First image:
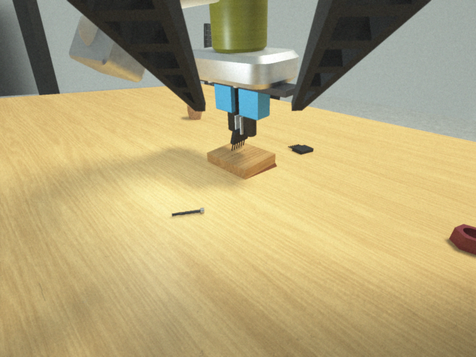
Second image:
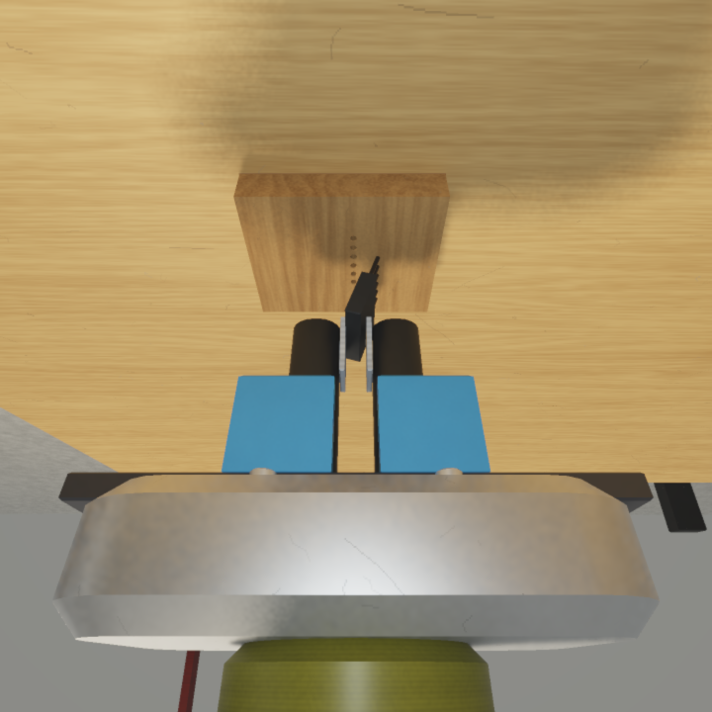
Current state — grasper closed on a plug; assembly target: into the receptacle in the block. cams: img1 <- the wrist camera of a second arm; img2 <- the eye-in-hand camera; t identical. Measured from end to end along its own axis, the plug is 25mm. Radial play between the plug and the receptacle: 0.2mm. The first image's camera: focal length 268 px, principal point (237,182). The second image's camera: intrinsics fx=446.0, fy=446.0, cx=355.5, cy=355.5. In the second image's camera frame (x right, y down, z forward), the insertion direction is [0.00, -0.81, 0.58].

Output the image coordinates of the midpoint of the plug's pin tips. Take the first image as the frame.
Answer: (237,147)

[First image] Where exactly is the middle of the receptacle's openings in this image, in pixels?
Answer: (238,152)

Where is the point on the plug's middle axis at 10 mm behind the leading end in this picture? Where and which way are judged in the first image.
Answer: (239,140)

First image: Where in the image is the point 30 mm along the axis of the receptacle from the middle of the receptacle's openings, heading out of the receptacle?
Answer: (237,125)

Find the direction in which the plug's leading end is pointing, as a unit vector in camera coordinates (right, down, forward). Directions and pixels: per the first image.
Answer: [-0.17, 0.69, 0.70]

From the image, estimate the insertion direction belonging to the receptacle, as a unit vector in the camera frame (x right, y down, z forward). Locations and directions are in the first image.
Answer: [0.04, 0.85, 0.53]

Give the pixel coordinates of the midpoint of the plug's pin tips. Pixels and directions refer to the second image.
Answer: (376,279)

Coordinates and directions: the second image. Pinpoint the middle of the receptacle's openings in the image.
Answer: (353,261)

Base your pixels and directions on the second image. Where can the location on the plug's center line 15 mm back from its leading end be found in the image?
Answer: (362,313)

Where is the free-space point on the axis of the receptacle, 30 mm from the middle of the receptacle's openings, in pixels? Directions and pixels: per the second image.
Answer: (353,339)

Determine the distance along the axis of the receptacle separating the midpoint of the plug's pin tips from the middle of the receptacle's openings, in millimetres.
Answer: 1.4

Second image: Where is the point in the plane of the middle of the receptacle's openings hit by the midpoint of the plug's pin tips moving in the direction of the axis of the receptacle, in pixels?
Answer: (376,275)

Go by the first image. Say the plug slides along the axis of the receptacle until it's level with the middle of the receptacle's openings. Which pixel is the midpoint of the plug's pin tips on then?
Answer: (237,148)

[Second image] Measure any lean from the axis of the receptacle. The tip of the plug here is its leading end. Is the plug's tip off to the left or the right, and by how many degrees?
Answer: The right, 17°

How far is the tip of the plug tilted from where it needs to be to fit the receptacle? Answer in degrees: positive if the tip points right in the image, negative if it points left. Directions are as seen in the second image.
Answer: +17°

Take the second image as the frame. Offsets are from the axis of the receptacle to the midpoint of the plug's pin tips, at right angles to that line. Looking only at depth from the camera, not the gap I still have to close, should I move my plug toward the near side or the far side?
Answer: Toward the near side.

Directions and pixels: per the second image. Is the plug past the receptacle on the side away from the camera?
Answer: Yes

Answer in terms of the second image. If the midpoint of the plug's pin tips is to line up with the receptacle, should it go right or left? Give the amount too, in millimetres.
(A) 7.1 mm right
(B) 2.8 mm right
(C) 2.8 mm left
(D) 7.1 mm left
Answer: D

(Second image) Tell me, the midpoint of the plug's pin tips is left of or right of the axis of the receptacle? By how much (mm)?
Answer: 7.1 mm right

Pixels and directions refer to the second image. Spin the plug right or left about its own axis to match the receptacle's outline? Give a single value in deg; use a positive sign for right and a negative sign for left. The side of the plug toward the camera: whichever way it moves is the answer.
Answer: 0

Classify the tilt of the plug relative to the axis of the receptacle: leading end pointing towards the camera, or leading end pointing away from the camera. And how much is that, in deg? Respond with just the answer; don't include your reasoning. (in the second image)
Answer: 1 degree away

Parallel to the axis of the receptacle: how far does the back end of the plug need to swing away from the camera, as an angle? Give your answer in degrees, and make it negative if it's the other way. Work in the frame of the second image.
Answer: 1

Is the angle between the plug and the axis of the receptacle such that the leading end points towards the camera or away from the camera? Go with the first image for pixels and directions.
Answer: away
